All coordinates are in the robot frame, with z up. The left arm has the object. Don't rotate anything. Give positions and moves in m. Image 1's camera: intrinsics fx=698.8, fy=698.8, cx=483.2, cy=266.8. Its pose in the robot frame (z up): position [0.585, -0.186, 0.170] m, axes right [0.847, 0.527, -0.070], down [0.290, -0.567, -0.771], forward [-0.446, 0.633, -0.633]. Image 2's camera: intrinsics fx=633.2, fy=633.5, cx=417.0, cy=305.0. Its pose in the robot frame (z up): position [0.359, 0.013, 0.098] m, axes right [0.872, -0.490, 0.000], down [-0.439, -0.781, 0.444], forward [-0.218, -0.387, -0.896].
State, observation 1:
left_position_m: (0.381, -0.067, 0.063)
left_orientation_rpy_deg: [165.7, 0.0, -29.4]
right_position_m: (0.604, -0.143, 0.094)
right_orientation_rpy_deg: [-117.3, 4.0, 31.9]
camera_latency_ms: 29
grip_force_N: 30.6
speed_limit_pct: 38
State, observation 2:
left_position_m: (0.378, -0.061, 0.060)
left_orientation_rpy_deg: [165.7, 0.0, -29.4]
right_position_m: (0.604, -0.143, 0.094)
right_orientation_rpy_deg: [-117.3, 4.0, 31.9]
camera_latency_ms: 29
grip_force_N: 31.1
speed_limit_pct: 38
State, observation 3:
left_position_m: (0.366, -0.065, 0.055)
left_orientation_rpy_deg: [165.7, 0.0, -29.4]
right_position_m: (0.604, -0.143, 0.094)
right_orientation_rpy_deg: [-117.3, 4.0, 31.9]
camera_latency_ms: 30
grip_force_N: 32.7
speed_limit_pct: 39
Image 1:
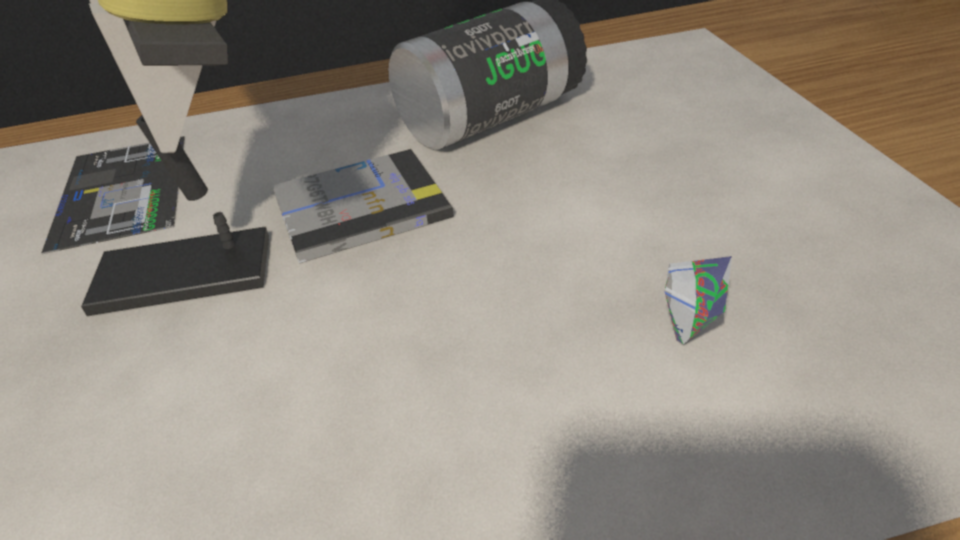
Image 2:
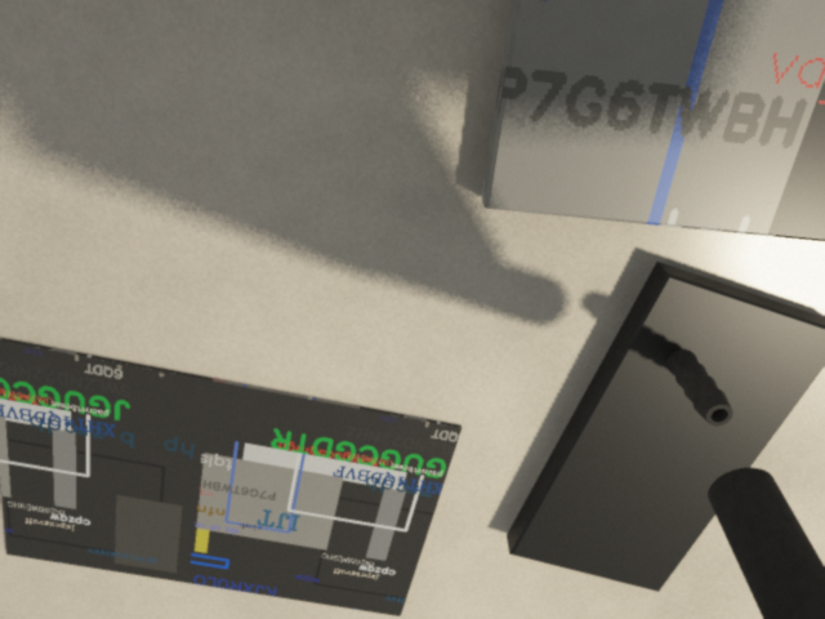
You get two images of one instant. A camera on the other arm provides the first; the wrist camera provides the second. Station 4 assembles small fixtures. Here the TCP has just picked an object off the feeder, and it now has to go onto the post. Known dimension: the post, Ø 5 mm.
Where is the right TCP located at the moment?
(0.604, -0.143, 0.094)

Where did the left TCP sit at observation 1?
(0.381, -0.067, 0.063)

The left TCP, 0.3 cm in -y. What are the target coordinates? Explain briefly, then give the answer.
Now at (0.366, -0.065, 0.055)
Move by (0.000, -0.003, 0.000)
x: 0.366 + 0.000 = 0.366
y: -0.065 - 0.003 = -0.068
z: 0.055 + 0.000 = 0.055
Answer: (0.366, -0.068, 0.055)

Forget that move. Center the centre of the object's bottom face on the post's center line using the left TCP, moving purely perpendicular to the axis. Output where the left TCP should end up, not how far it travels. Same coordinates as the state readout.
(0.369, -0.062, 0.055)
